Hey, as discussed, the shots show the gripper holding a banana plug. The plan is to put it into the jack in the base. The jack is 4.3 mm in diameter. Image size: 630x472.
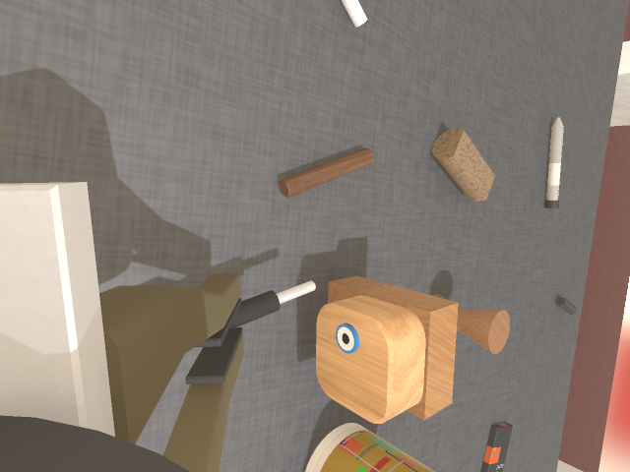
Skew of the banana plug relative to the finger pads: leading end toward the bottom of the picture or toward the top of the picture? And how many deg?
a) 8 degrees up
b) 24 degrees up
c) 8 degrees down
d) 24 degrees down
a
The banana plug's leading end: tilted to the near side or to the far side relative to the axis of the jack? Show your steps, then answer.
If it were straight, the banana plug would be seen about 51° from end-on
It's seen about 59° from end-on
Its tail end leans 59 - 51 = 8° to the far side, so its leading end points to the near side
Final answer: Near side
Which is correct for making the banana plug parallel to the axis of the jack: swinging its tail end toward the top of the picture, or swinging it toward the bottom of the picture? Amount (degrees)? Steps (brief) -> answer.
Leading end at (313, 285)
30 mm back along its center line: (244, 311)
If it were straight, that would be at (246, 299)
The difference has a component of 11.1 px toward the bottom of the picture
At about 2.9 px/mm, that's 11.1 / 2.9 = 3.8 mm
Its tail end leans asin(3.8 / 30) = 7° that way, so its leading end points toward the top of the picture
Final answer: 7 degrees up
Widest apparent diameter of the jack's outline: 11 px
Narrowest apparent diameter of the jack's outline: 7 px
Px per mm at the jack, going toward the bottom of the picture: 2.6
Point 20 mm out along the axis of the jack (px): (306, 352)
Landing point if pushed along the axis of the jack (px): (331, 281)
